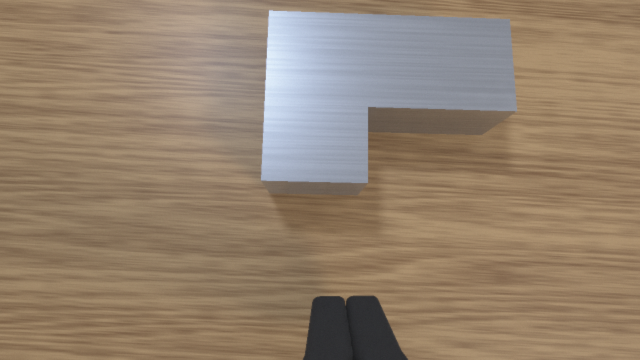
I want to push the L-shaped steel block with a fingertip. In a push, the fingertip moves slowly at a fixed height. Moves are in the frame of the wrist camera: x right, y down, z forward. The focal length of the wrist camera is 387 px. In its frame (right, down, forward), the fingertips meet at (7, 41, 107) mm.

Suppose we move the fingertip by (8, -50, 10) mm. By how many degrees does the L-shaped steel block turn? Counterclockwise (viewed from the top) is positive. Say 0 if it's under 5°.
0
